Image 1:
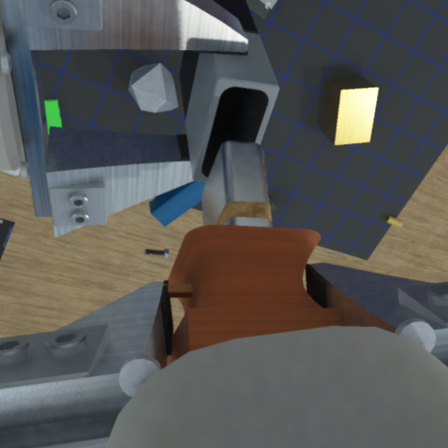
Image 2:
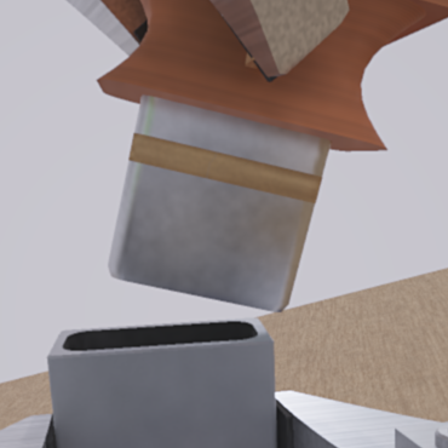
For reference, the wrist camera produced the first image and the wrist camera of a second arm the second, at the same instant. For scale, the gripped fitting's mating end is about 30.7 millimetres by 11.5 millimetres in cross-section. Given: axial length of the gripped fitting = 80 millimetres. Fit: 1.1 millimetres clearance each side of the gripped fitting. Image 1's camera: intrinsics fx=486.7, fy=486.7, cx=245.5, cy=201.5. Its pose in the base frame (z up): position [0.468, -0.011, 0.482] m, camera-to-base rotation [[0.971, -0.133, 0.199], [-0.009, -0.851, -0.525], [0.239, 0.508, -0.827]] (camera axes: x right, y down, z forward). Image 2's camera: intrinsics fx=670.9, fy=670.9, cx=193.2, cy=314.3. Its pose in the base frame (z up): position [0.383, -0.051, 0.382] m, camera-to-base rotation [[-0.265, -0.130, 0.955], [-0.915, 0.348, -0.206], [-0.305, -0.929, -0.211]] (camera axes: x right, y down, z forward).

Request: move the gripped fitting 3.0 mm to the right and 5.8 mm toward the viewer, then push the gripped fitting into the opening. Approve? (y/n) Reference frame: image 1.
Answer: No. Swing the gripped fitting's tail end 6° to the right and 15° toward the viewer, pivoting on its tip. Then make that move, and guide it straight in.
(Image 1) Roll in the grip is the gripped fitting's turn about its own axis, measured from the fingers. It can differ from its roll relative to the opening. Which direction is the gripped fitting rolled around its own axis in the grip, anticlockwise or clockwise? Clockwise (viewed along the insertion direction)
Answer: Clockwise
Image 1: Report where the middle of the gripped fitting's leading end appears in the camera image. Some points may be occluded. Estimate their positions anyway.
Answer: [230, 171]
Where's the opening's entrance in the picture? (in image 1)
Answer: [233, 137]
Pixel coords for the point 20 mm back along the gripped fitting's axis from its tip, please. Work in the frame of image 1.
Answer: [235, 234]
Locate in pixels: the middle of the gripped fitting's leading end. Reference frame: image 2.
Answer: [196, 290]
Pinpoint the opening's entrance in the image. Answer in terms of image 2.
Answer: [160, 335]
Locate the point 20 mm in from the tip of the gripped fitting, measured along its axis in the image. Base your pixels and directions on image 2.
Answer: [223, 172]
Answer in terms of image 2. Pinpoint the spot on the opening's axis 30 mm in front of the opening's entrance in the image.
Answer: [148, 155]
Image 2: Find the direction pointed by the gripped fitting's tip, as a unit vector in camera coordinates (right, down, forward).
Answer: [-0.22, 0.95, 0.21]
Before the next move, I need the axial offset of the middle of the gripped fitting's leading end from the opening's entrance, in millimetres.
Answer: 7.5 mm
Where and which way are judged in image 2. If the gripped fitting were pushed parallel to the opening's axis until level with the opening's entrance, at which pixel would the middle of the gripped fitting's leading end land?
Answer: [198, 333]
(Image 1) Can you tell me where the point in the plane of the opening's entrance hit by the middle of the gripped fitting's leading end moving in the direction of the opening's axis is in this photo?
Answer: [226, 154]
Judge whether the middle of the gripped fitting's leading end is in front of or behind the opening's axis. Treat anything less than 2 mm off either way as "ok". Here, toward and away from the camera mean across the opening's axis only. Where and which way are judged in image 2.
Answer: ok
